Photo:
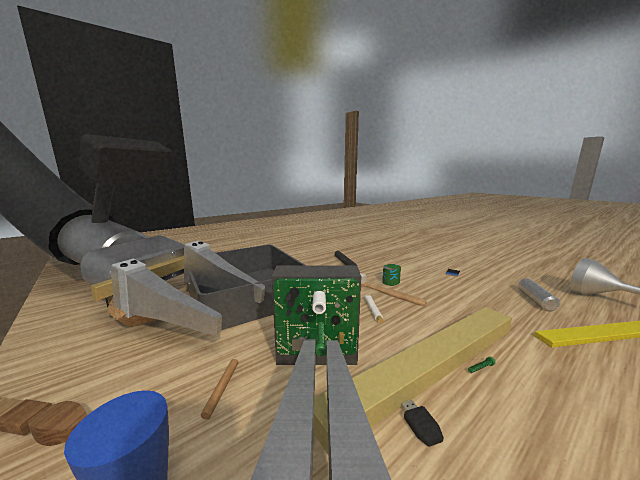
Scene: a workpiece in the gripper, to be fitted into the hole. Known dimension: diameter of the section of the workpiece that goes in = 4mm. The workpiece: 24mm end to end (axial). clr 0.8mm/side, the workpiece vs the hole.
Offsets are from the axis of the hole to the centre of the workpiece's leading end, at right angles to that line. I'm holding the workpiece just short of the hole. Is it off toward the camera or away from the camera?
It's off away from the camera.
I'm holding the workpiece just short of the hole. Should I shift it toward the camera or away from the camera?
I should shift it toward the camera.
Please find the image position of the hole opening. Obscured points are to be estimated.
x=319, y=308
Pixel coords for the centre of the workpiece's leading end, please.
x=320, y=324
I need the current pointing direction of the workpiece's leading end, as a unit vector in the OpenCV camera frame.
[0.00, -0.30, 0.95]
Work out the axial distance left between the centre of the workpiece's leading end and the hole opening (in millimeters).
7 mm
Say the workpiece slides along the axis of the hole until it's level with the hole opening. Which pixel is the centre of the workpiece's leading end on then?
x=320, y=318
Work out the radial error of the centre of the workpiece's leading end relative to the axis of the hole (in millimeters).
8 mm
